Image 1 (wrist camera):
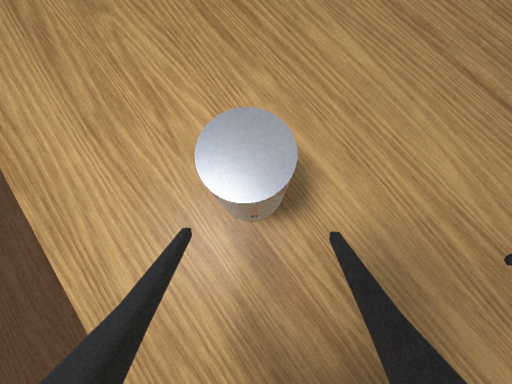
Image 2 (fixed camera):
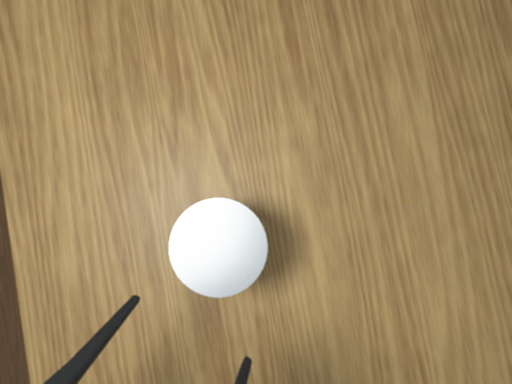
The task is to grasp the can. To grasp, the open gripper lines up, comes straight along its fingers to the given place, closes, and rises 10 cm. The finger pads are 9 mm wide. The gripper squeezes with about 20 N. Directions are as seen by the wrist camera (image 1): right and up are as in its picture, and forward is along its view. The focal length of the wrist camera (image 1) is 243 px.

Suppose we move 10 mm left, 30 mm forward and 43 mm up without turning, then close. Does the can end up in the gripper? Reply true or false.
true
